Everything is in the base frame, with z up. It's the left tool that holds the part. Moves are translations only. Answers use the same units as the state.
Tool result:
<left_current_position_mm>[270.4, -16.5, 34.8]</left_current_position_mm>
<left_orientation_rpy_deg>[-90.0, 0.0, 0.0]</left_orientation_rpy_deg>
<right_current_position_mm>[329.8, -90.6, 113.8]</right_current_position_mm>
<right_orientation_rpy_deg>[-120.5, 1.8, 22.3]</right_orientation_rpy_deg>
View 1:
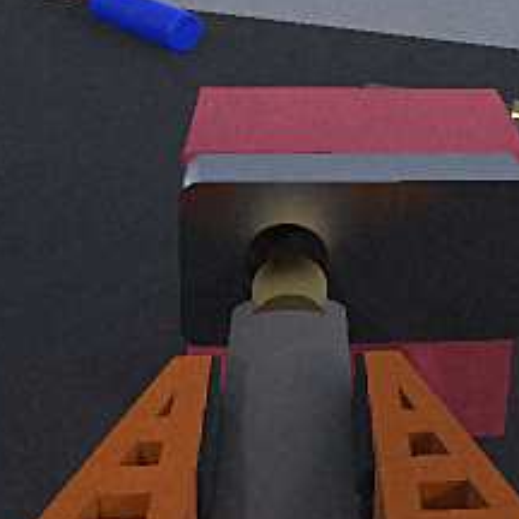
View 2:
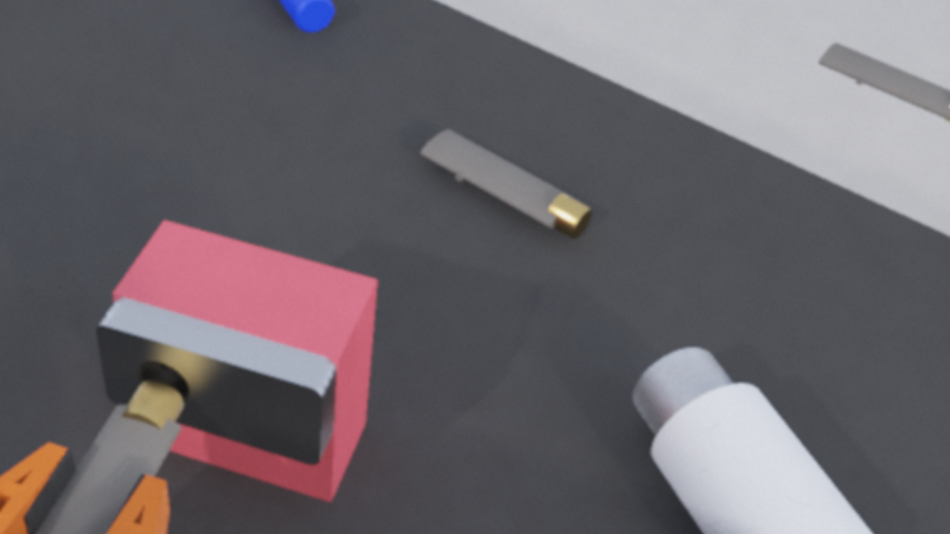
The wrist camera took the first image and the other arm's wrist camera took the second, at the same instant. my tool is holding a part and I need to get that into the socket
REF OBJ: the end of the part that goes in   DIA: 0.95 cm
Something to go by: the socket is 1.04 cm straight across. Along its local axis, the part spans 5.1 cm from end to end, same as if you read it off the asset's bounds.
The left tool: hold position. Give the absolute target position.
[270.4, -16.5, 34.8]
